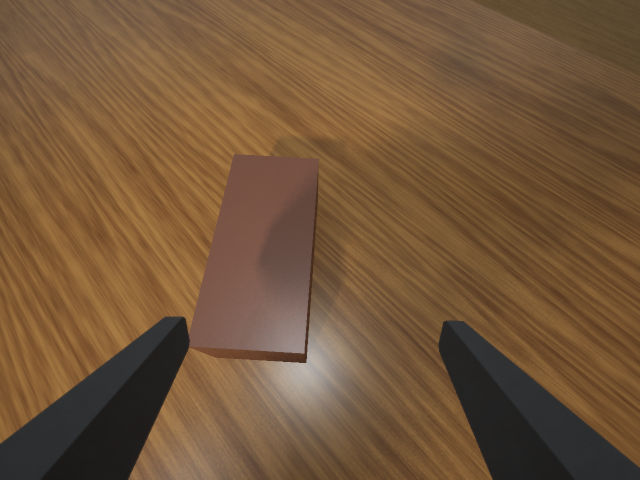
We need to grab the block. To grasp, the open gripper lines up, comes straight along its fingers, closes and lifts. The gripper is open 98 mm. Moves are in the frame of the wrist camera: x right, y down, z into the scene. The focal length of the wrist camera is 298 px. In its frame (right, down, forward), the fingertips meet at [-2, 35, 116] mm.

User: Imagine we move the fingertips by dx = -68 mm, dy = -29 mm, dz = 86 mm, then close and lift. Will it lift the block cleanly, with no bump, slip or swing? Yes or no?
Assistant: No

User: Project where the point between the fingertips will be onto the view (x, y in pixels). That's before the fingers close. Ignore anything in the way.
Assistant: [216, 249]

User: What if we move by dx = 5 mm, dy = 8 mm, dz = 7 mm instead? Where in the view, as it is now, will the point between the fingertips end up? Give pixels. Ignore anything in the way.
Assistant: [327, 346]

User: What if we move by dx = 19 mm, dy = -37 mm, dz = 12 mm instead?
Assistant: [360, 236]

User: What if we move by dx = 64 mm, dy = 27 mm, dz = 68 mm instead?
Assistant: [420, 340]
